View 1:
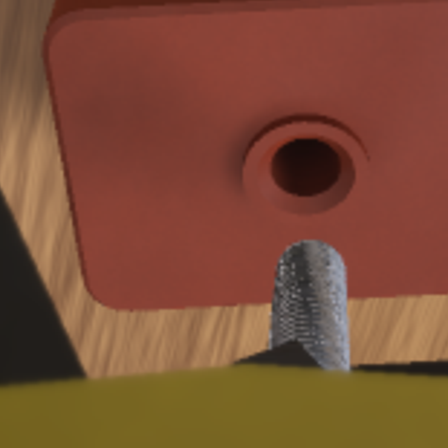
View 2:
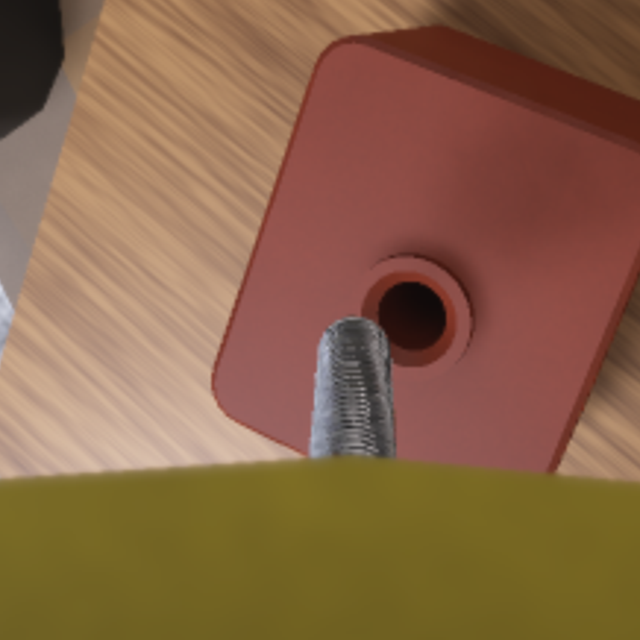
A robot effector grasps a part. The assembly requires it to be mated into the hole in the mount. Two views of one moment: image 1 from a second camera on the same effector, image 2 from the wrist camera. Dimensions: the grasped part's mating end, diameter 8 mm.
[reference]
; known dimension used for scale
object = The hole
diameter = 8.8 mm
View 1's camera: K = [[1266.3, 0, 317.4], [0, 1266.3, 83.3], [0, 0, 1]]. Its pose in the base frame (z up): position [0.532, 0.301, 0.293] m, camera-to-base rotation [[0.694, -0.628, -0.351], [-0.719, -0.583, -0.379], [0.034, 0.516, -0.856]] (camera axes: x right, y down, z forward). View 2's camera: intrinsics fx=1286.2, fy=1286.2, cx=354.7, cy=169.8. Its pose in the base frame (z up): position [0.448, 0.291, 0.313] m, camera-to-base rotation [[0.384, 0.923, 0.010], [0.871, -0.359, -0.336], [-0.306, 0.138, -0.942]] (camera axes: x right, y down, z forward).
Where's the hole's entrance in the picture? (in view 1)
[306, 175]
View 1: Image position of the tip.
[310, 270]
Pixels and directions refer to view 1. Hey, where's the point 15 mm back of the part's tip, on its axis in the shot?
[308, 325]
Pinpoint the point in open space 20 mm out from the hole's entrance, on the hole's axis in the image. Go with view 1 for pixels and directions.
[310, 281]
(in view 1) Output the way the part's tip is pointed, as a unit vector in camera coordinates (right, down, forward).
[0.01, -0.23, 0.97]
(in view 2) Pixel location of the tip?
[354, 348]
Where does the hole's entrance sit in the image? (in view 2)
[408, 319]
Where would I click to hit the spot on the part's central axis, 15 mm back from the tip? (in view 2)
[353, 403]
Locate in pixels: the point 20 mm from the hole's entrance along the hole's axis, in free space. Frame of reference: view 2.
[358, 365]
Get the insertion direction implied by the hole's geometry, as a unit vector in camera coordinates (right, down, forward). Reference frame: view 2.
[0.31, -0.14, 0.94]
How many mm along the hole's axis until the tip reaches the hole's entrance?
16 mm
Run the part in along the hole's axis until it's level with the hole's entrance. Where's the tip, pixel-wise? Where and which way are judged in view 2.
[394, 313]
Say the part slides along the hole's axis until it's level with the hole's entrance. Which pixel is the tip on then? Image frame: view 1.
[306, 187]
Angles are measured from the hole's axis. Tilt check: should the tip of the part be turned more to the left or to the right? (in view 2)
right
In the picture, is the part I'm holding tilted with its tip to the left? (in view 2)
Yes
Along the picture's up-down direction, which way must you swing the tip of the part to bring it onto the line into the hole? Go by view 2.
Downward
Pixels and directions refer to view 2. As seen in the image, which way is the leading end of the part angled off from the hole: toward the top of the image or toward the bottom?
top
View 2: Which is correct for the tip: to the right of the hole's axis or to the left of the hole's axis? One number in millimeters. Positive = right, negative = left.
-2
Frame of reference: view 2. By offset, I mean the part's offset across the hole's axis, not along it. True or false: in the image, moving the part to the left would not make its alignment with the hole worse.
False
